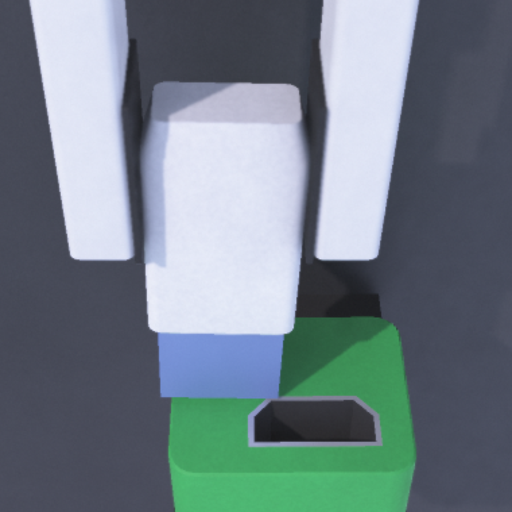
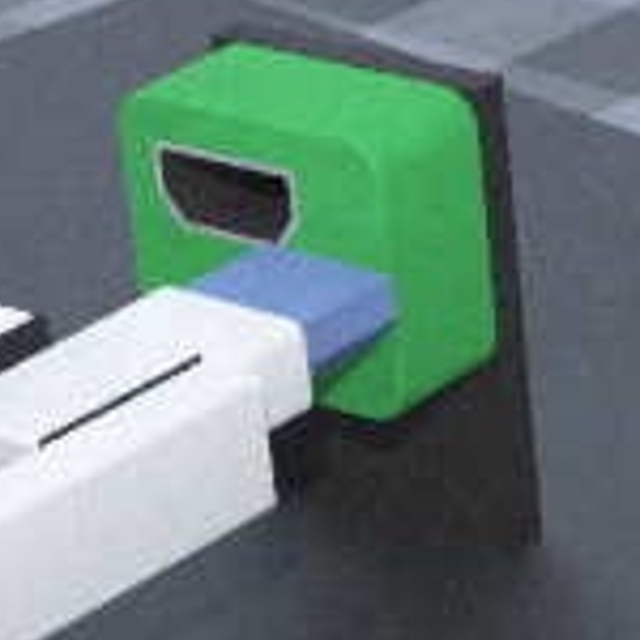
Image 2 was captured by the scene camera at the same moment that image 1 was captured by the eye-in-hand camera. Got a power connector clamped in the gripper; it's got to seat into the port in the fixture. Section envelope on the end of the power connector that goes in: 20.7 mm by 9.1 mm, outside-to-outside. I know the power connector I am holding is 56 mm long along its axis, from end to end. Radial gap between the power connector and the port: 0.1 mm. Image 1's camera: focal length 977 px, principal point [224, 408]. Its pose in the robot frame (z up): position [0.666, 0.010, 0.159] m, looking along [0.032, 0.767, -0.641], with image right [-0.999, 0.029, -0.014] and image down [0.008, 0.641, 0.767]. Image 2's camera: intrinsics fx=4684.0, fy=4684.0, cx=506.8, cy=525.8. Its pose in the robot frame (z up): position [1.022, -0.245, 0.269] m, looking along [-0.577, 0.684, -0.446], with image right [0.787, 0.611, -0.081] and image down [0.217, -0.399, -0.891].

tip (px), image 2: [334, 292]
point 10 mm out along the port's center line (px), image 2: [173, 226]
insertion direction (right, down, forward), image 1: [0.03, 0.64, 0.77]
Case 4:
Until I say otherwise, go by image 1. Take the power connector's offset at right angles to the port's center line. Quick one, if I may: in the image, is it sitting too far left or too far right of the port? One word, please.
left
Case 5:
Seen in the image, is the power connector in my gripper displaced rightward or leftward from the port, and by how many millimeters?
Leftward, 16.7 mm
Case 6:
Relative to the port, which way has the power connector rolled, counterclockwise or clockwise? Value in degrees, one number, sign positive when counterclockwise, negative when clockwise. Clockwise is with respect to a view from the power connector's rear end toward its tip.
1
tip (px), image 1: [219, 379]
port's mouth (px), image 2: [227, 197]
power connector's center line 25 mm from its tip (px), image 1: [222, 274]
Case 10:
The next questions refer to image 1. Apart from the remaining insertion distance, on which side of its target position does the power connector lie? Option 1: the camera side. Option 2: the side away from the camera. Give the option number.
2
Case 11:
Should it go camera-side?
Yes.
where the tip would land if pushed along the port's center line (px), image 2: [337, 290]
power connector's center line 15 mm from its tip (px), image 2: [249, 339]
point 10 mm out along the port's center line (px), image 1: [316, 382]
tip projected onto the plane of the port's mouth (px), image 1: [219, 382]
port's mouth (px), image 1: [313, 420]
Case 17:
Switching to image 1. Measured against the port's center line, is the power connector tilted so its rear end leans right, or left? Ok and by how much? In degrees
3° right
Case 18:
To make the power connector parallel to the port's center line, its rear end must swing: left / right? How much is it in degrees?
3° left
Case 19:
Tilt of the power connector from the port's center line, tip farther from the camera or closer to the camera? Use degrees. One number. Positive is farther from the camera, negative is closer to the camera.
-1
